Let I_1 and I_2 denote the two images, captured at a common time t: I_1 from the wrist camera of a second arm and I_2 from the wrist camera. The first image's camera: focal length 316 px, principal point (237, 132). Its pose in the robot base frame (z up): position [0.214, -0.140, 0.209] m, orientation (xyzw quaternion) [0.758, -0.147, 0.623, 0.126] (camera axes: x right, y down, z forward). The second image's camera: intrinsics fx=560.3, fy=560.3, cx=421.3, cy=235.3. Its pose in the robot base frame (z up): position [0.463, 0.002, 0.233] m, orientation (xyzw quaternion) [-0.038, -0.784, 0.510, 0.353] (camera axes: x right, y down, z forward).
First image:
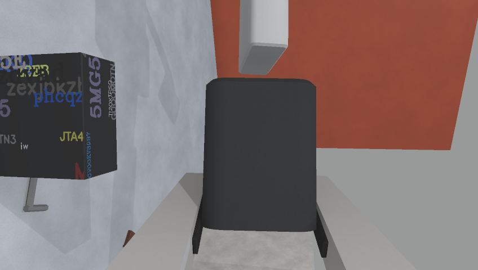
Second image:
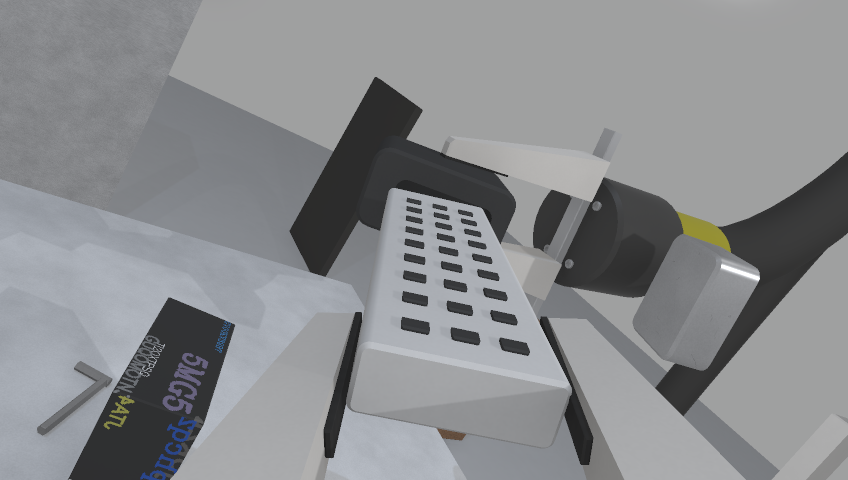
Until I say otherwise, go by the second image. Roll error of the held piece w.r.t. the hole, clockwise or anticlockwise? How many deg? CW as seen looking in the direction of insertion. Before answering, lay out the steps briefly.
Across its tip, its midline runs from (388, 204) to (477, 224)
Matched to the hole, that would run from (389, 198) to (475, 229)
So it's rolled about 7° anticlockwise
Answer: 7° anticlockwise
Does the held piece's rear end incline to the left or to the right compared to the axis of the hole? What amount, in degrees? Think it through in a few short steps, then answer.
Tip at (433, 214)
50 mm back along its center line: (439, 257)
If it were straight, that would be at (439, 257)
The difference has a component of 0.0 px to the left
At about 3.48 px/mm, that's 0.0 / 3.48 = 0.0 mm
Its rear end leans asin(0.0 / 50) = 0° that way
Answer: 0°
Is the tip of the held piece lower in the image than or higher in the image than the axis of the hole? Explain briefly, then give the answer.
Tip at (433, 214), hole at (439, 215)
Gap along the axis ≈ 14.8 mm
Pushed straight in, it lands at (431, 205)
Its miss has a component of 10.4 px toward the top of the picture
Scale that way ≈ 2.43 px/mm
Offset = 10.4 / 2.43 = 4.3 mm
Answer: Higher
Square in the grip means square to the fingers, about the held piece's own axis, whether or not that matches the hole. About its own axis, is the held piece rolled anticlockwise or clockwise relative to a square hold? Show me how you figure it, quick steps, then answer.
Across its tip, its midline runs from (388, 204) to (477, 224)
Square in the fingers, that would run from (386, 213) to (479, 214)
So it's rolled about 12° clockwise
Answer: Clockwise
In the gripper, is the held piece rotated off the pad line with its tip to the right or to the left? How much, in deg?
2° left
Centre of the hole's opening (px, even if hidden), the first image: (252, 97)
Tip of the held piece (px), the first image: (260, 62)
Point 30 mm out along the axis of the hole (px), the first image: (253, 20)
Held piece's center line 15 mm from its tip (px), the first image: (260, 25)
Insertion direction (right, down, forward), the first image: [-0.02, 1.00, -0.10]
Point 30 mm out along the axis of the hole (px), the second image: (443, 236)
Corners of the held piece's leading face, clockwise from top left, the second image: (391, 188), (481, 209), (473, 238), (384, 218)
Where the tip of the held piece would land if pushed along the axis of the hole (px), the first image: (259, 99)
